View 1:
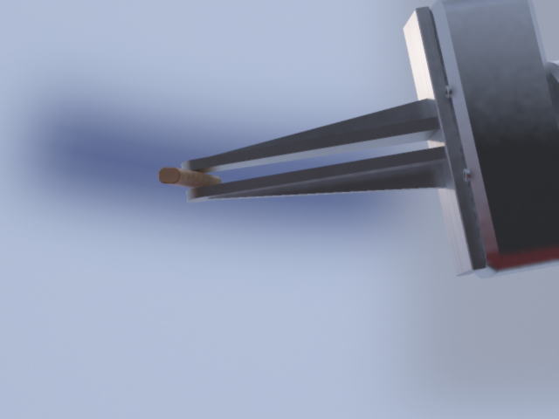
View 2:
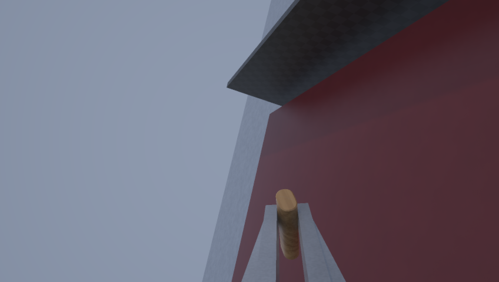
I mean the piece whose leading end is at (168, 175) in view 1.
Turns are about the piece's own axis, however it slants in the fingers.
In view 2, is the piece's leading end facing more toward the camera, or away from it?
Away
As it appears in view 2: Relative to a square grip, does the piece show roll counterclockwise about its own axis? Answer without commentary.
Yes
